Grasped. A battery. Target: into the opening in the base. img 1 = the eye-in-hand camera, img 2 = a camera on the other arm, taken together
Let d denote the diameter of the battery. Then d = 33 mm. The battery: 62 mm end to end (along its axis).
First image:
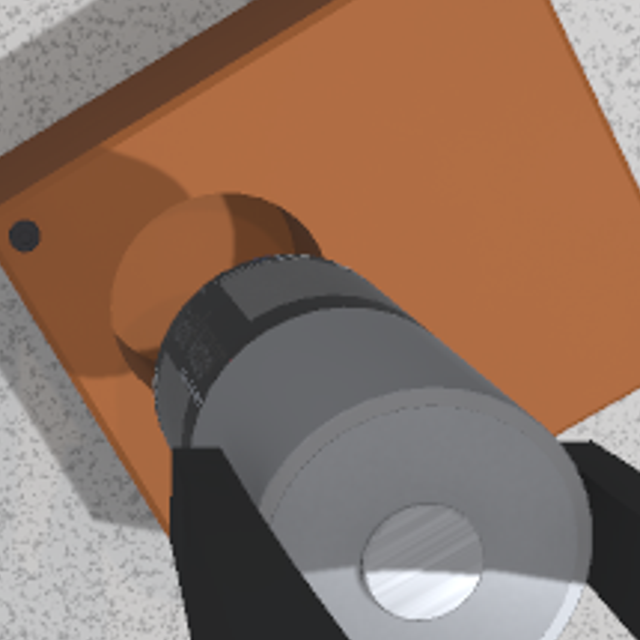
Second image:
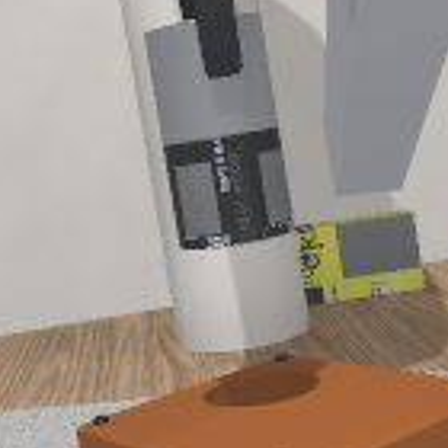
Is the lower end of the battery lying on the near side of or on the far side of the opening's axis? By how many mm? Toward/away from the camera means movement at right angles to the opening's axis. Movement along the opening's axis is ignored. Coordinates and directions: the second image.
Near side, 0.1 mm

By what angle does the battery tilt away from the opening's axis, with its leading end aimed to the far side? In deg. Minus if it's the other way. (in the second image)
0.2

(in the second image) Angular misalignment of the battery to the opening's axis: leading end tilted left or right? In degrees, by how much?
0.0°

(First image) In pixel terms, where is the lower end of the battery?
(281, 381)

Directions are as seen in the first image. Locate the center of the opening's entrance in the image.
(221, 304)

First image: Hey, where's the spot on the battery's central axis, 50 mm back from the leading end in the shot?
(388, 518)

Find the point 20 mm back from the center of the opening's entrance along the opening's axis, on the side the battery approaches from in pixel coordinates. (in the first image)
(246, 336)

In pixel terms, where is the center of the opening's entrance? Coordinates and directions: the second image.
(261, 388)

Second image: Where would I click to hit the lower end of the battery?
(237, 238)

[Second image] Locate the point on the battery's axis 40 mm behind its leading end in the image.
(214, 98)

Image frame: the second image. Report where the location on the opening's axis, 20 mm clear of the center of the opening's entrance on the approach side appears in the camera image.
(250, 319)

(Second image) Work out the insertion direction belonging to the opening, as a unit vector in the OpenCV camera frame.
[0.17, 0.98, 0.05]

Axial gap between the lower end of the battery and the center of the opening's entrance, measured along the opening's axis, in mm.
43.4 mm

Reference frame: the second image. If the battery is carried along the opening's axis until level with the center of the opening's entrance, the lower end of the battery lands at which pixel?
(262, 388)

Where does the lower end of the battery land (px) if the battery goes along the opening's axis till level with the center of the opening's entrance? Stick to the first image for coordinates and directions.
(221, 303)

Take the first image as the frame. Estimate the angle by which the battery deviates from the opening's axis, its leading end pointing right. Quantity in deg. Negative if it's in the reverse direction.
-0.2
